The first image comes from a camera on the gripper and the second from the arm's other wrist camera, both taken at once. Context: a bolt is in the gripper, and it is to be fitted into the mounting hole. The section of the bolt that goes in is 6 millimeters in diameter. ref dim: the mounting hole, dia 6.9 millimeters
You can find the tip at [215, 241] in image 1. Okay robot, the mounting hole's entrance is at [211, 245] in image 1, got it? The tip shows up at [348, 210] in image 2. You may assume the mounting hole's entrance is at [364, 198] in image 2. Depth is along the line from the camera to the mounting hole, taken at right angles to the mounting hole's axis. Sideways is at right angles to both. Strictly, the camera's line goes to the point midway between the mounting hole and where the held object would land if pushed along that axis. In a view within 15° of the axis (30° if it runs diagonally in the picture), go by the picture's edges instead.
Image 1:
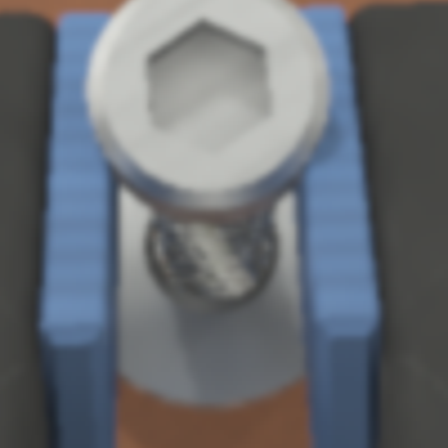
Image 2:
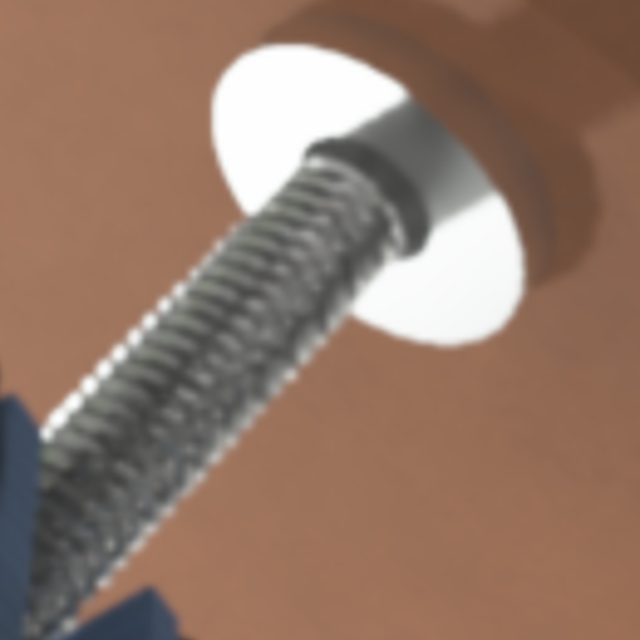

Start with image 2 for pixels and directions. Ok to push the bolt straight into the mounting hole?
Yes. It's lined up and straight, so guide it straight in.
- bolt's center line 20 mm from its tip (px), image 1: [211, 161]
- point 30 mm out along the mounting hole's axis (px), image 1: [207, 119]
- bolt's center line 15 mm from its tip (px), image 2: [131, 444]
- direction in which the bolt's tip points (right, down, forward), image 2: [0.59, -0.60, 0.55]
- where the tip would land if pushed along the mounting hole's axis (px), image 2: [362, 195]
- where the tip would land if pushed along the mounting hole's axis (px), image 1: [215, 244]
